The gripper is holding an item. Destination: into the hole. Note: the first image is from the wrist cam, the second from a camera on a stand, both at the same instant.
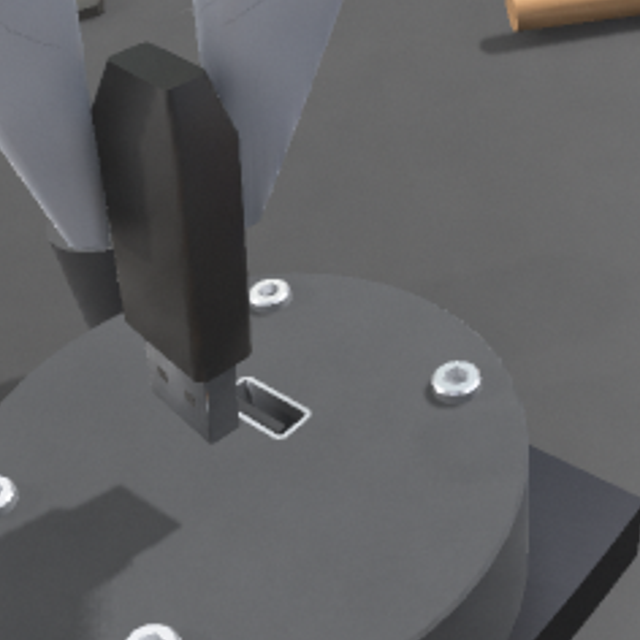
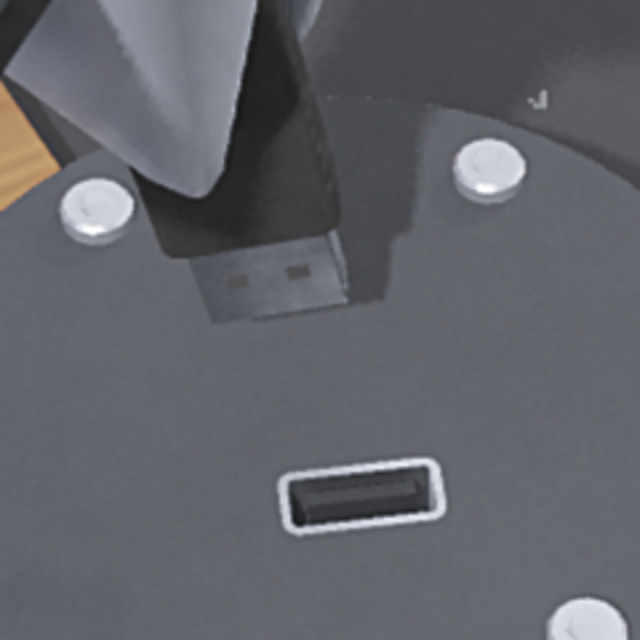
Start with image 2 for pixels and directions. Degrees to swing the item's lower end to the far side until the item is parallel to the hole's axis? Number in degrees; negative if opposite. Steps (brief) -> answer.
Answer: Lower end at [279, 293]
20 mm back along its center line: [230, 153]
If it were straight, that would be at [270, 134]
The difference has a component of 15.3 px to the near side
At about 9.03 px/mm, that's 15.3 / 9.03 = 1.7 mm
Its top leans asin(1.7 / 20) = 5° that way, so its lower end points to the far side
So: -5
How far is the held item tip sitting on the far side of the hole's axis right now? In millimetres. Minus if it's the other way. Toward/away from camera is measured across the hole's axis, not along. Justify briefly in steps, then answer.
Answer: Image 2: lower end at [279, 293], hole at [361, 496]
Image 1: lower end at [195, 409], hole at [262, 406]
Let g be the gap along the axis, d the offset away from image 2's camera, and s the offset to the right in image 2
s ≈ -6.4 mm
In image 2 it looks 17.6 mm out along the axis: 0.6 g + 0.8 d + 0.02 s = 17.6
In image 1 it looks 1.8 mm out along the axis: 0.74 g - 0.32 d + 0.59 s = 1.8
Solving: g = 12.9 mm, d = 12.5 mm
So: +12.5
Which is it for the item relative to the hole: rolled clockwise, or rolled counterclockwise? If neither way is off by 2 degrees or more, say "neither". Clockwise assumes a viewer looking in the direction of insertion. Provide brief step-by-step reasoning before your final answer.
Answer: Across its lower end, its midline runs from [210, 305] to [347, 282]
Matched to the hole, that would run from [211, 308] to [347, 279]
So it's rolled about 3° clockwise
So: Clockwise
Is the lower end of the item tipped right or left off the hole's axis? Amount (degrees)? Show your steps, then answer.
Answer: Lower end at [279, 293]
20 mm back along its center line: [230, 153]
If it were straight, that would be at [270, 134]
The difference has a component of 40.1 px left
At about 12.41 px/mm, that's 40.1 / 12.41 = 3.2 mm
Its top leans asin(3.2 / 20) = 9° that way, so its lower end points right
So: Right, 9 degrees
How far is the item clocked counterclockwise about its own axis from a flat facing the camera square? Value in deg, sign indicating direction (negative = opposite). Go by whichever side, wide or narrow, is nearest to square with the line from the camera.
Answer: -12
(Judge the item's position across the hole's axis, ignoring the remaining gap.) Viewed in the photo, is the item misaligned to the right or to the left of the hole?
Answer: Left
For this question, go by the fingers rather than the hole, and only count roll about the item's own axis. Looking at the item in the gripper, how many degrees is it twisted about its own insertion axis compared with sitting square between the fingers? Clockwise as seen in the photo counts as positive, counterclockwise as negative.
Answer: -32°
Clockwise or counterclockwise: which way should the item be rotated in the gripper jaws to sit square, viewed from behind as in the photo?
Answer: Clockwise
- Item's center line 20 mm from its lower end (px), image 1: [180, 283]
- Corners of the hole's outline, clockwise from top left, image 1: [218, 399], [245, 378], [308, 413], [280, 437]
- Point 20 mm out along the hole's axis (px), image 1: [231, 293]
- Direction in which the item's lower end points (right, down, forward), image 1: [0.11, 0.81, 0.58]
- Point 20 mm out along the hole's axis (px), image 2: [358, 350]
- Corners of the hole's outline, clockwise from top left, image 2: [285, 480], [430, 463], [439, 511], [292, 529]
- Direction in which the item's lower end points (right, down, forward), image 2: [0.13, 0.55, 0.82]
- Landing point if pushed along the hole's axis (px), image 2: [284, 387]
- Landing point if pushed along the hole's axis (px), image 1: [218, 479]
